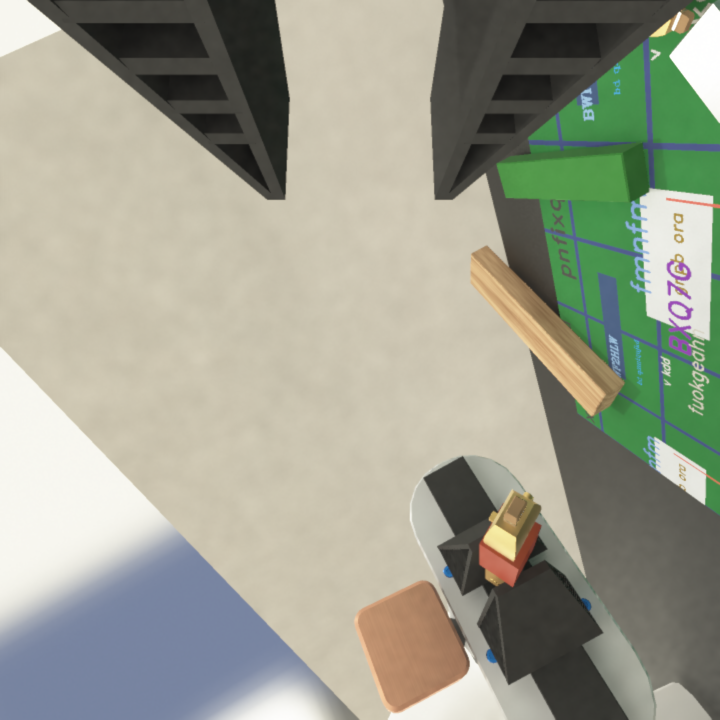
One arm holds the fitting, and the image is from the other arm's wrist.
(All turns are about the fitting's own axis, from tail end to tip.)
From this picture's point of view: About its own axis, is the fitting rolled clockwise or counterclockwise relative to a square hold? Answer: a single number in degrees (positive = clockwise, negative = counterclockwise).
-29
